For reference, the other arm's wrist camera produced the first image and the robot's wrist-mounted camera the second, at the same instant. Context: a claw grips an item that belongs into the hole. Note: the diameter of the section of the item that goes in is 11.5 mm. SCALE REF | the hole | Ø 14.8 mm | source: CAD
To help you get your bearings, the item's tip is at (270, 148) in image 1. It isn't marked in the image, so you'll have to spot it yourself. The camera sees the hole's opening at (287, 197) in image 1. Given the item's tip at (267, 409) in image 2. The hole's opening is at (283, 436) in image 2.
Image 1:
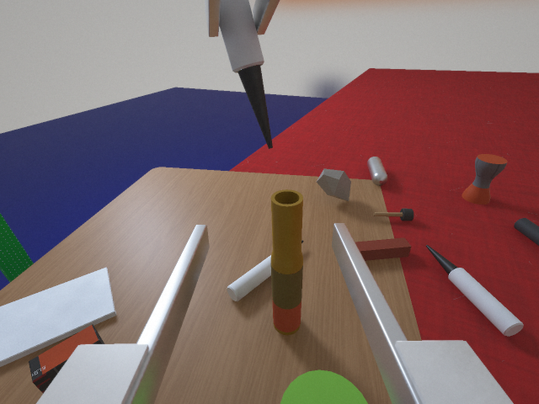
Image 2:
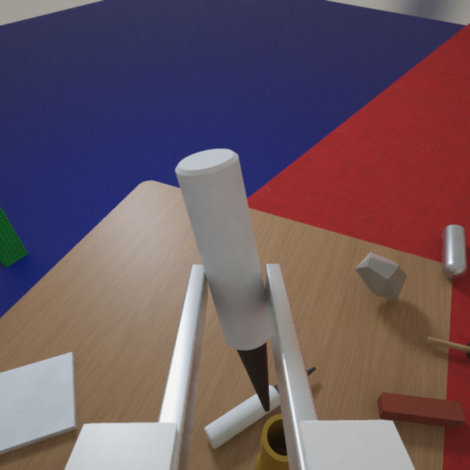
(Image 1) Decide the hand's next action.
Tilt the item's back end 14° right and 11° to the near side, pivoting on its tip. Move the item 8.7 mm right and 2.4 mm to the far side. Then guide it straight in.

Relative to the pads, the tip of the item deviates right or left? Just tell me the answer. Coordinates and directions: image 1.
right

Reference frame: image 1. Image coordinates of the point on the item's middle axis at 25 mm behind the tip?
(257, 99)

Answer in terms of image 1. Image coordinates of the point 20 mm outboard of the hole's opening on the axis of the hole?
(287, 167)

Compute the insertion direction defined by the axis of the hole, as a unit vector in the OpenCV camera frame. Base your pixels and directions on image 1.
[0.03, 0.84, 0.54]

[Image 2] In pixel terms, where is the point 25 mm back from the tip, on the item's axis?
(255, 363)

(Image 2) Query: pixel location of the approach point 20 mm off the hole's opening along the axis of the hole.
(288, 420)

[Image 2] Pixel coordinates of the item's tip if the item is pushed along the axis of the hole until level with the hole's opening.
(263, 437)

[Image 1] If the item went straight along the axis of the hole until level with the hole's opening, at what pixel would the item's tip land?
(272, 199)

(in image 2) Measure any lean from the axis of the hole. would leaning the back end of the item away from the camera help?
no
